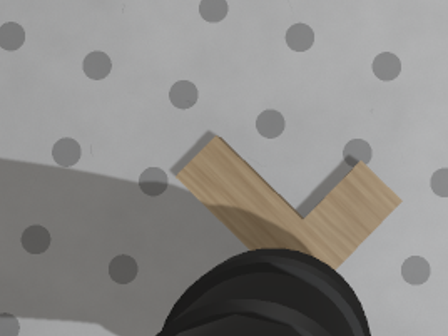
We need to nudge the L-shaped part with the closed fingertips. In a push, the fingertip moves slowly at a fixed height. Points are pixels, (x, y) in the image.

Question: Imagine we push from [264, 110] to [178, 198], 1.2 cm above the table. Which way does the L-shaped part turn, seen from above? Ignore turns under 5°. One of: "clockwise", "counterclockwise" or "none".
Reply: counterclockwise
